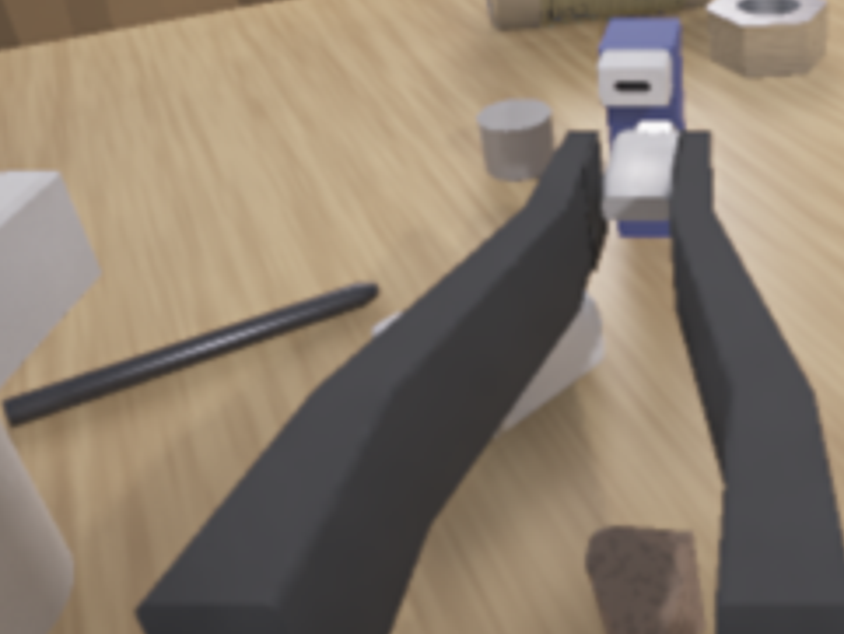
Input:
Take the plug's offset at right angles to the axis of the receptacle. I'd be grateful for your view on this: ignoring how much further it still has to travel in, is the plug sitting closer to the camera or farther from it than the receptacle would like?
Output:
closer
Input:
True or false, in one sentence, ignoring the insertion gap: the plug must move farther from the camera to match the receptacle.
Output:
True, it must move farther from the camera.
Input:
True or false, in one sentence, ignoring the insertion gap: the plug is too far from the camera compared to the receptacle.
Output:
False, it is not too far from the camera.
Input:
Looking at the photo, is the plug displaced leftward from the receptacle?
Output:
No
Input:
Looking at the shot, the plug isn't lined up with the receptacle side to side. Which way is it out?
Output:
Right
